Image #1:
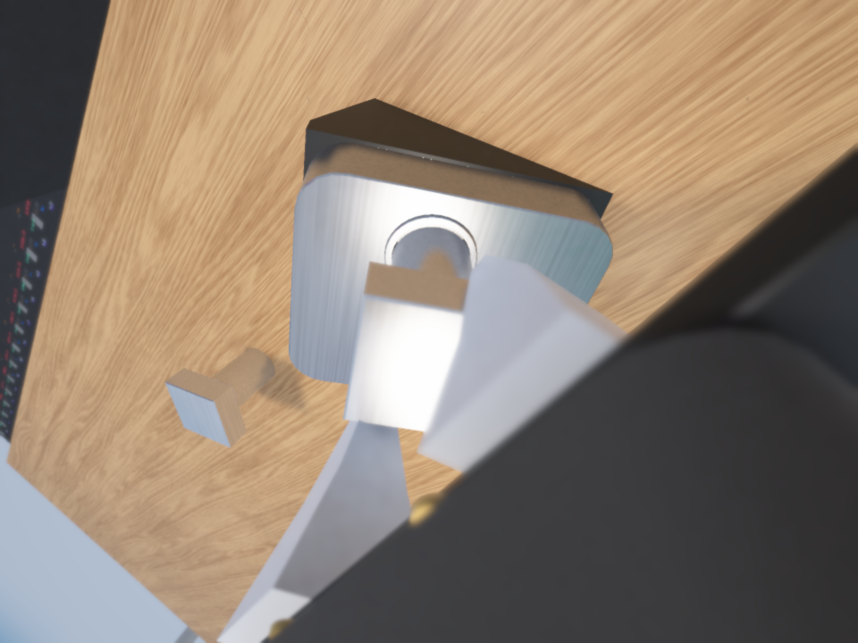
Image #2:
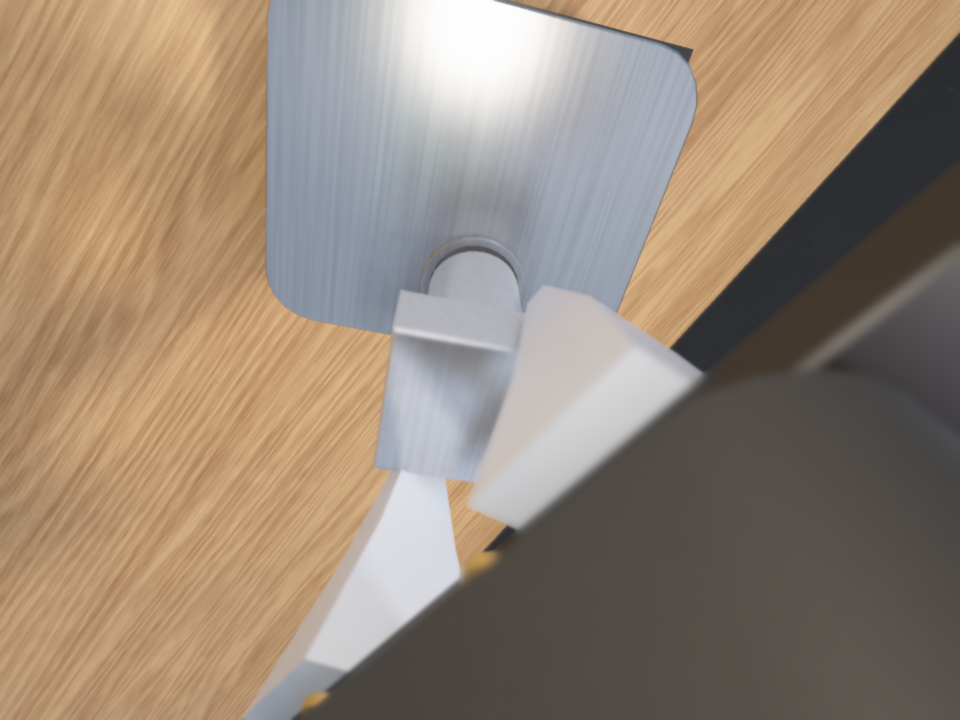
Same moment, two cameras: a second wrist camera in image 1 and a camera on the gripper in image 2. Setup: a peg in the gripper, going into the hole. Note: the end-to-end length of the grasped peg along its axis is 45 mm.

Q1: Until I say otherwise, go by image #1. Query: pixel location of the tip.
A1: (431, 262)
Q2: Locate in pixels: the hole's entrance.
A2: (430, 259)
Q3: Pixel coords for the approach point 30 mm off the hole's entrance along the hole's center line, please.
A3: (433, 333)
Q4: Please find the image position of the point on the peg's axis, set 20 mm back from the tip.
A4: (432, 305)
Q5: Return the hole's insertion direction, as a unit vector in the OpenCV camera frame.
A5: [-0.02, -0.67, 0.74]
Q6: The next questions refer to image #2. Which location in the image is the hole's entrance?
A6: (473, 288)
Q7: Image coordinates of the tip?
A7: (473, 292)
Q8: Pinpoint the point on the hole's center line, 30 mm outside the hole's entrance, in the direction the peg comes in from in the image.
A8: (472, 352)
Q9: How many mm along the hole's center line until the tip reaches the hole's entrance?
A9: 2.0 mm
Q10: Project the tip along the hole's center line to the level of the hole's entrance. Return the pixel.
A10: (473, 289)
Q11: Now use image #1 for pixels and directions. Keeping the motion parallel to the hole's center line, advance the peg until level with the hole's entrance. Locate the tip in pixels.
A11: (431, 258)
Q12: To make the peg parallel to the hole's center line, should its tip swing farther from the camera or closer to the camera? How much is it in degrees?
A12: 4.5° closer
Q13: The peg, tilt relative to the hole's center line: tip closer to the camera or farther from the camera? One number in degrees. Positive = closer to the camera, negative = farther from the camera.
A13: -4.5
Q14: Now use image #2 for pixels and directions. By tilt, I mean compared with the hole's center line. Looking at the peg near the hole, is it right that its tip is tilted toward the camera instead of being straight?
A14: Yes
